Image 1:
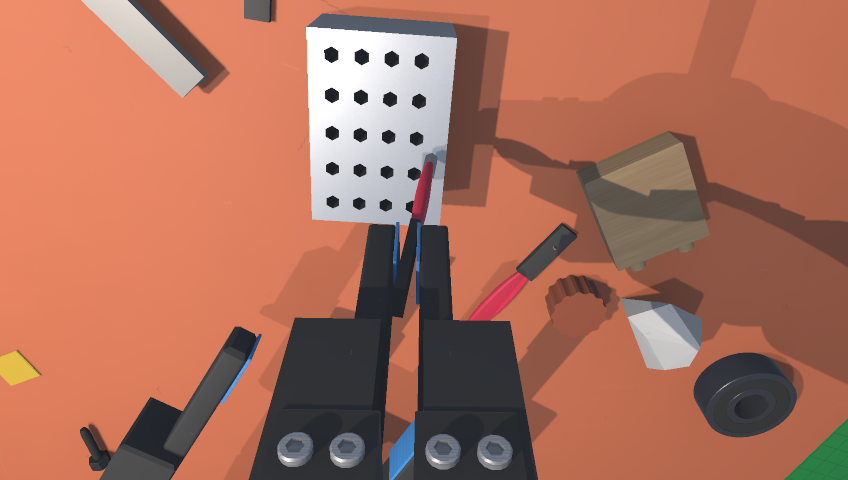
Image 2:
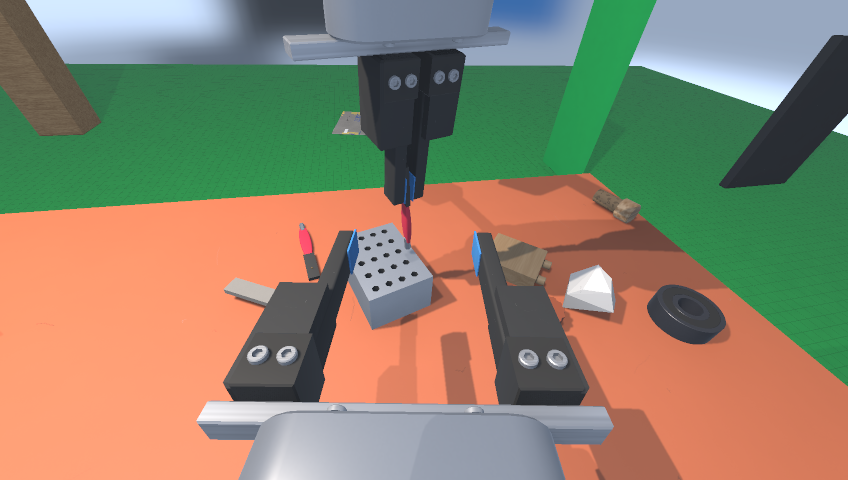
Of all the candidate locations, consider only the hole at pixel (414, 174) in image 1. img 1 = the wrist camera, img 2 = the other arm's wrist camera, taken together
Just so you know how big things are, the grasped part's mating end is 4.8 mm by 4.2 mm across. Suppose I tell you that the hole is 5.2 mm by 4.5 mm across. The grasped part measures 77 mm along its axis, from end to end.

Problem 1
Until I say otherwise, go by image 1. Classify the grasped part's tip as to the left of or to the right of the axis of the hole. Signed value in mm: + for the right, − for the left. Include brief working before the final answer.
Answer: Tip at (431, 158), hole at (414, 174)
Gap along the axis ≈ 5.7 mm
Pushed straight in, it lands at (431, 152)
Its miss has a component of 17.0 px to the right
Scale that way ≈ 2.75 px/mm
Offset = 17.0 / 2.75 = 6.2 mm
Answer: 6.2
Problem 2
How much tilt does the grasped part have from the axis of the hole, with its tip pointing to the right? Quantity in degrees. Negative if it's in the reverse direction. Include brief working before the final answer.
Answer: Tip at (431, 158)
50 mm back along its center line: (412, 239)
If it were straight, that would be at (433, 224)
The difference has a component of 21.1 px to the left
At about 3.62 px/mm, that's 21.1 / 3.62 = 5.8 mm
Its back end leans asin(5.8 / 50) = 7° that way, so its tip points to the right
Answer: 7
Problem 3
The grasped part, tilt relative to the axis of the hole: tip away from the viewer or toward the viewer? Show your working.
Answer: Tip at (431, 158)
50 mm back along its center line: (412, 239)
If it were straight, that would be at (433, 224)
The difference has a component of 16.4 px away from the viewer
At about 3.19 px/mm, that's 16.4 / 3.19 = 5.1 mm
Its back end leans asin(5.1 / 50) = 6° that way, so its tip points toward the viewer
Answer: toward
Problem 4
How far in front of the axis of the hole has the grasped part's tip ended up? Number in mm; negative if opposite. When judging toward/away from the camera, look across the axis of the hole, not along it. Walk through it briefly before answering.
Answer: Image 1: tip at (431, 158), hole at (414, 174)
Image 2: tip at (407, 247), hole at (406, 262)
Let g be the gap along the axis, d the offset away from image 1's camera, and s the offset to the right in image 1
s ≈ 6.2 mm
In image 1 it looks -5.6 mm out along the axis: 0.38 g + 0.92 d - 0.04 s = -5.6
In image 2 it looks 11.2 mm out along the axis: 0.71 g - 0.61 d + 0.37 s = 11.2
Solving: g = 5.6 mm, d = -8.1 mm
Answer: 8.1
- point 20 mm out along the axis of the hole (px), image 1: (413, 196)
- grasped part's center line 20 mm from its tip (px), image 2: (406, 229)
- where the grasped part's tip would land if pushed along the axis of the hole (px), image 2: (407, 252)
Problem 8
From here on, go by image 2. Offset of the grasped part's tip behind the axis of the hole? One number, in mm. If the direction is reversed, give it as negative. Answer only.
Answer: 10.2
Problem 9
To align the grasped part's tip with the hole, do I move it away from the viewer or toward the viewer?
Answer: toward
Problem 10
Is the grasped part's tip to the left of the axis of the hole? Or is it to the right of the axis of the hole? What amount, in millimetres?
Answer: 1.0 mm right
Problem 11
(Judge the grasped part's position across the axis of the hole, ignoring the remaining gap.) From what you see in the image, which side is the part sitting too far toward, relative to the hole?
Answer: The right
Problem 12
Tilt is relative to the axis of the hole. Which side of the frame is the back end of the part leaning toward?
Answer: Left
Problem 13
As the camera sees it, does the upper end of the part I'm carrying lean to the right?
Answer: No
